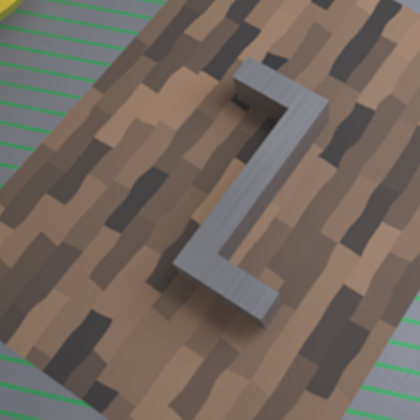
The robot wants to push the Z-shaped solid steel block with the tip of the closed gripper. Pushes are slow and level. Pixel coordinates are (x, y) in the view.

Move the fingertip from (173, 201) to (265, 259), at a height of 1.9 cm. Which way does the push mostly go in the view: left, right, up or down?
right

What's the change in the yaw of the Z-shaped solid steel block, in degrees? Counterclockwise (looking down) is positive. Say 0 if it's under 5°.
29
